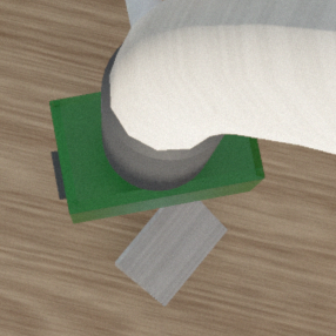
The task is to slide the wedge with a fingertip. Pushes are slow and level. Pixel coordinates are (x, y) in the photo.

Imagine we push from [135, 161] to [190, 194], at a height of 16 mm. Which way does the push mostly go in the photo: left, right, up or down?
right

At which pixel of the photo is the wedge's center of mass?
[165, 240]

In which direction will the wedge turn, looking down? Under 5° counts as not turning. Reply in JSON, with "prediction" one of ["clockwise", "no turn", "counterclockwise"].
{"prediction": "clockwise"}
